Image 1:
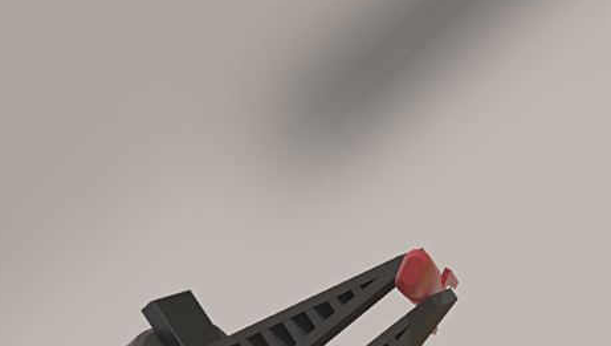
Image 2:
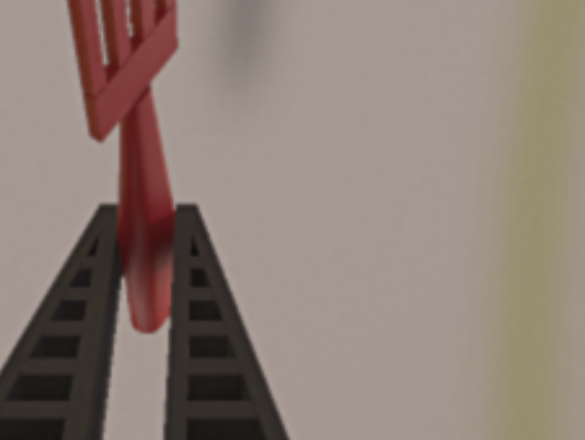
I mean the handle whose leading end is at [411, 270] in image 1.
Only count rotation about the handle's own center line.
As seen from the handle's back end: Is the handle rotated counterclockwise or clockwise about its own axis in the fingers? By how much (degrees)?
31 degrees clockwise
